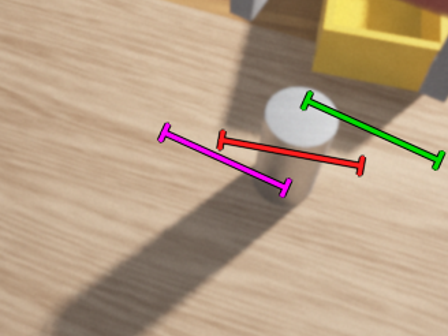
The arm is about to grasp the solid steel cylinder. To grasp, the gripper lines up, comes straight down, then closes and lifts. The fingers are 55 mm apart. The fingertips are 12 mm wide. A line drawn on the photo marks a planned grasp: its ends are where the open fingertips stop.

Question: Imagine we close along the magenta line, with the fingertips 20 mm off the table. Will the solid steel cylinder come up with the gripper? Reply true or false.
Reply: false
